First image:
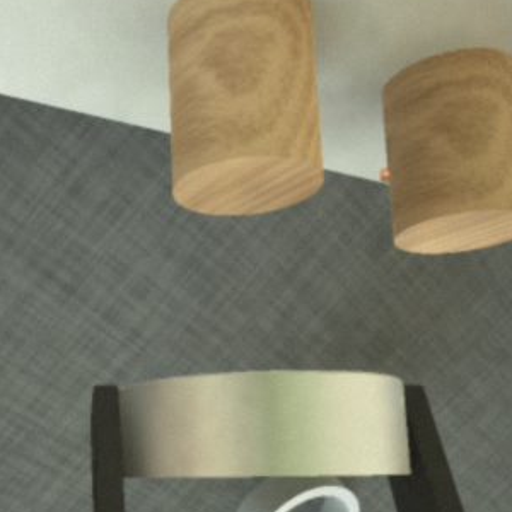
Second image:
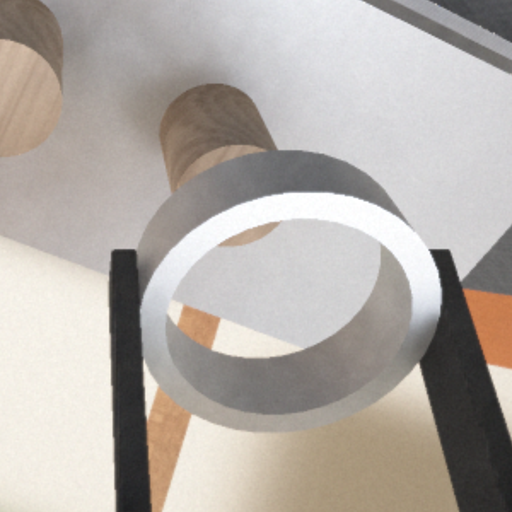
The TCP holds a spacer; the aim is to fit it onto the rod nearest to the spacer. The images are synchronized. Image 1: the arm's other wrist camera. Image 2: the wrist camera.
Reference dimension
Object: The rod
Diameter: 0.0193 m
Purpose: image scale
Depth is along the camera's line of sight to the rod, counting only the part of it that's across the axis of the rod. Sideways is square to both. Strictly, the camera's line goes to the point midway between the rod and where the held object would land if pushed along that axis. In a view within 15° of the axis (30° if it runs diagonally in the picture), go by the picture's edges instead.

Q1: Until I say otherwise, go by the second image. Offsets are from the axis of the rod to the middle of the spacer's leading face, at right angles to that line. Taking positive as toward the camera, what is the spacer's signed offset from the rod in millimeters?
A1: +3.8 mm

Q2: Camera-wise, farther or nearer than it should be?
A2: Nearer

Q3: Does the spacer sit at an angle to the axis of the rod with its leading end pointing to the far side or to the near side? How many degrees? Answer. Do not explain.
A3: 2.2° to the far side

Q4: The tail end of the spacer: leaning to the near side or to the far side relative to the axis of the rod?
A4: near side
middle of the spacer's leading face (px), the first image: [252, 388]
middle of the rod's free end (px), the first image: [246, 188]
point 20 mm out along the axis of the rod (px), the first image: [253, 336]
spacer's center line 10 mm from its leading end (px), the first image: [256, 465]
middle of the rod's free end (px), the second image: [233, 197]
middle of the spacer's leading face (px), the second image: [268, 271]
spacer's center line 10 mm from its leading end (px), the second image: [285, 317]
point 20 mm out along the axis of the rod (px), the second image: [258, 269]
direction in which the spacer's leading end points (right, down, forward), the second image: [0.01, -0.50, 0.87]
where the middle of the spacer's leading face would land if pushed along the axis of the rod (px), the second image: [233, 176]
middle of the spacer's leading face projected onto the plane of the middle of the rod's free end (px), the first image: [243, 199]
